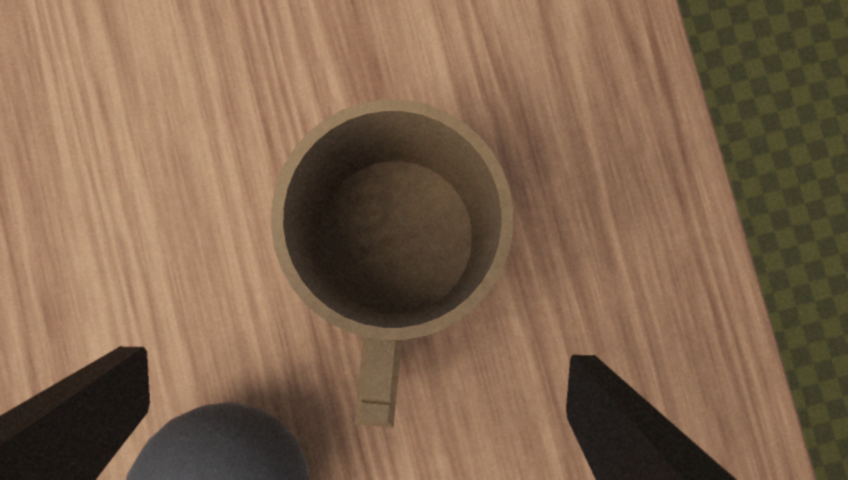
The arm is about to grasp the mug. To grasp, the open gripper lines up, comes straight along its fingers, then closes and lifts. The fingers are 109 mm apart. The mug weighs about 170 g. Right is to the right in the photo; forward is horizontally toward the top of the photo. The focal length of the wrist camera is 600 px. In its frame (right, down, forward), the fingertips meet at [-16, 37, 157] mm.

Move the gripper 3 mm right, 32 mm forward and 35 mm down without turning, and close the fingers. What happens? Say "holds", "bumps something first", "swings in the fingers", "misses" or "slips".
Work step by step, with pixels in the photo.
Open fingertips: [207, 259] and [546, 267]
Their height above the table: 58 mm
Way in: clear.
The fingers overlap it by 24 mm from their tips.
Width at the pads: 69 mm
Once gripped, the pads press on it about 10° from head-on.
Weight: about 170 g
Center of mass: [393, 248]
The pads can hold that.
Answer: holds
